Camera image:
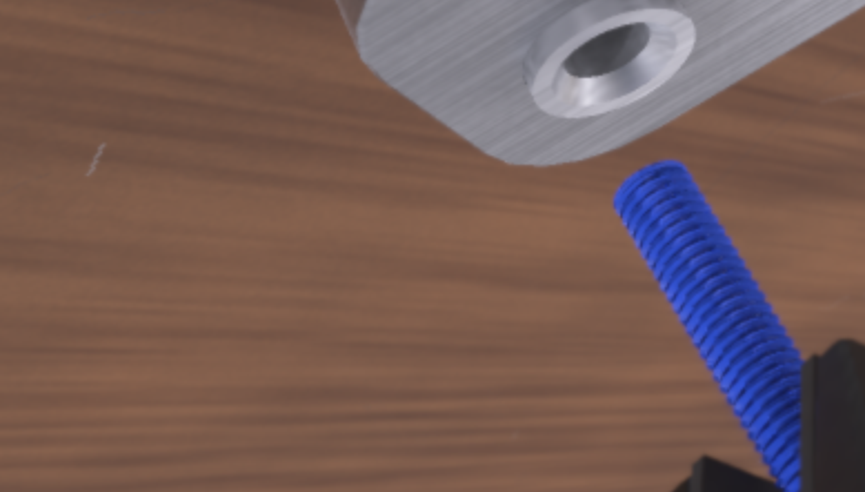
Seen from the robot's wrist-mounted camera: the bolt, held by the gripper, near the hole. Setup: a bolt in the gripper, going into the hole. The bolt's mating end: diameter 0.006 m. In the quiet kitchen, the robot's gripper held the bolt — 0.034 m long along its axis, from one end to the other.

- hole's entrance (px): (615, 64)
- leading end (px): (649, 185)
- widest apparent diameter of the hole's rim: 95 px
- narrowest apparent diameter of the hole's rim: 46 px
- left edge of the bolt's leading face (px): (613, 206)
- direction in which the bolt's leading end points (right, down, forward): [-0.49, -0.77, 0.40]
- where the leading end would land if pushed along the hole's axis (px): (603, 92)
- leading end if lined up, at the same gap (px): (662, 159)
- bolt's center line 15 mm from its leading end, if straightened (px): (737, 366)
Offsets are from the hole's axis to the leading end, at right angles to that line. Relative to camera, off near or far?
Far
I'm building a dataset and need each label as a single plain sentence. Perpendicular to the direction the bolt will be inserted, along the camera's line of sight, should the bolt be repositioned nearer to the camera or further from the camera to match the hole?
It should be repositioned nearer to the camera.
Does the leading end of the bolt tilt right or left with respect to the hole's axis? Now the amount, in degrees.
4° left
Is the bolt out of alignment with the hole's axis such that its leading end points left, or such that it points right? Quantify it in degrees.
4° left
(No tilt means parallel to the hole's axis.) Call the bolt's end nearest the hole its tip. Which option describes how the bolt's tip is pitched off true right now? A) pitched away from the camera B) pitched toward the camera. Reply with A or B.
A
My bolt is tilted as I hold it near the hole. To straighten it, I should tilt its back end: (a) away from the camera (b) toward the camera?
a
